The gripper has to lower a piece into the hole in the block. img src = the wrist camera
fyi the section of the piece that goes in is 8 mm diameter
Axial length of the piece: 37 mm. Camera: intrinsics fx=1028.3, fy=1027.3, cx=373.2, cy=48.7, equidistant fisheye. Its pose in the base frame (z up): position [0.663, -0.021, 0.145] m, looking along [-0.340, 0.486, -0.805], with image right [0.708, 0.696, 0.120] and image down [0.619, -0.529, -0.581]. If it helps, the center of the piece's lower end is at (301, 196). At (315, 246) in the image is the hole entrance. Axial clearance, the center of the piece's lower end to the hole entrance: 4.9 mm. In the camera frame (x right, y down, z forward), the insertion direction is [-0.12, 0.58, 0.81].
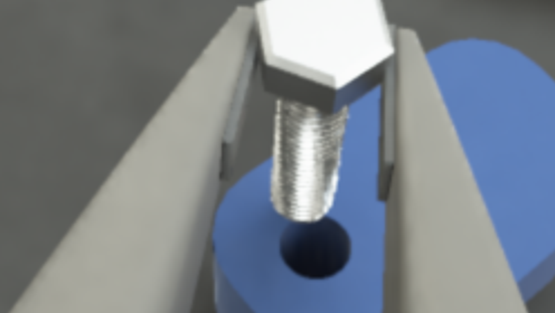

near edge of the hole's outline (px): (310, 279)
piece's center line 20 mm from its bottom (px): (312, 113)
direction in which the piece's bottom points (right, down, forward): [-0.12, 0.58, 0.81]
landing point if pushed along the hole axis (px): (299, 213)
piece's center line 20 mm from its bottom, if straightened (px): (312, 113)
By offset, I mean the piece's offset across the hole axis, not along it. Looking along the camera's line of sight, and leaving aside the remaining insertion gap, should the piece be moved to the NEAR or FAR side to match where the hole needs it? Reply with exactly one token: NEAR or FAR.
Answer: NEAR
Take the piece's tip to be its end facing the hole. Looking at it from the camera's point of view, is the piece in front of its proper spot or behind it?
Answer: behind
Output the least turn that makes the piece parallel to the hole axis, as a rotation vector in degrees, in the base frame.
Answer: [0, 0, 0]
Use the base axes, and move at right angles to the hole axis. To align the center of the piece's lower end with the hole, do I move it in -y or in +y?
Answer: -y
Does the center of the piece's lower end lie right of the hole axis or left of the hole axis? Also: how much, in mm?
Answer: left, 3 mm
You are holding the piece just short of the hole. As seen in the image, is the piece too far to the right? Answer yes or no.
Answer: No
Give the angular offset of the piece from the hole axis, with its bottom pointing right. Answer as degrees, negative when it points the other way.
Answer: 0
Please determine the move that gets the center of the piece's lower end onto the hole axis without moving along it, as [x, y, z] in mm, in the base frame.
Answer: [4.9, -1.7, 0.0]
